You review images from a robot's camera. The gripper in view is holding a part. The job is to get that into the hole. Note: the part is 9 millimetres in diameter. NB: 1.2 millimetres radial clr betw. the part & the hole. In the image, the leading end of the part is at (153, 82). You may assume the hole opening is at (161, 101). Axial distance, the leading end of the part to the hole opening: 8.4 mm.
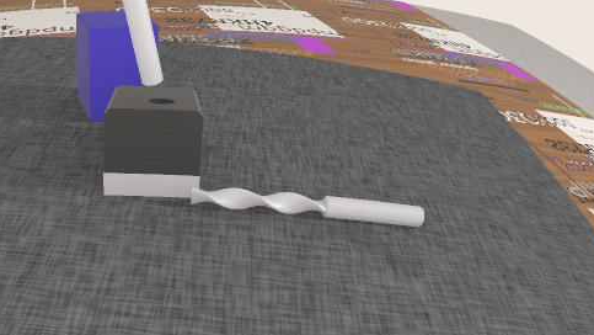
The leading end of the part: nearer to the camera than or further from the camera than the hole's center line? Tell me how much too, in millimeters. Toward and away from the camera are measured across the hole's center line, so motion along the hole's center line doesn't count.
Unclear from this view: somewhere between 9.0 mm nearer and 2.0 mm further. A closer look or another angle would help.

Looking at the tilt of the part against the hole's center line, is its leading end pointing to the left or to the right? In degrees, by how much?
13° right

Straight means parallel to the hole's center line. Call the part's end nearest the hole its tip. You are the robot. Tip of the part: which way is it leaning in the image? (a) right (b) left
a

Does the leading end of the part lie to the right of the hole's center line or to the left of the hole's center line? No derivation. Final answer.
left

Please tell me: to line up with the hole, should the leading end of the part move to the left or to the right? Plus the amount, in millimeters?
3.9 mm right

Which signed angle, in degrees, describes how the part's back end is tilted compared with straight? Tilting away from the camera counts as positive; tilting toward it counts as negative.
-14°

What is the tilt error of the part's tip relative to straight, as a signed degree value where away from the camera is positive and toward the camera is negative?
+14°

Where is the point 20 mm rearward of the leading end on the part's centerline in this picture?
(143, 39)

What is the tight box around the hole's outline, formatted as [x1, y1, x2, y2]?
[148, 98, 174, 103]

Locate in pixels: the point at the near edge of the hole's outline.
(161, 103)

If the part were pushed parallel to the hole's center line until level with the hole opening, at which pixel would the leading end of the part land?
(152, 101)

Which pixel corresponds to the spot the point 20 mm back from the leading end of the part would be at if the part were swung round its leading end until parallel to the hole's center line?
(154, 35)
